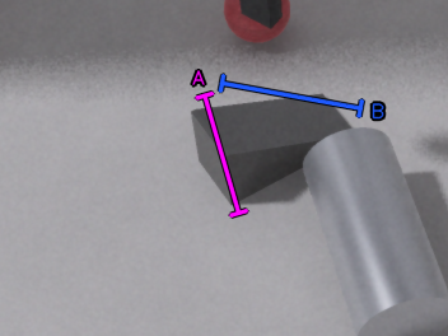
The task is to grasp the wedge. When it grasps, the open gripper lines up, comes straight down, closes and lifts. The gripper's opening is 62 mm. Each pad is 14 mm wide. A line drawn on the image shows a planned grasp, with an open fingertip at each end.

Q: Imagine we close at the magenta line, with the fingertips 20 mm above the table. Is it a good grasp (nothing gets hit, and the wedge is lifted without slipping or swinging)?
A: Yes
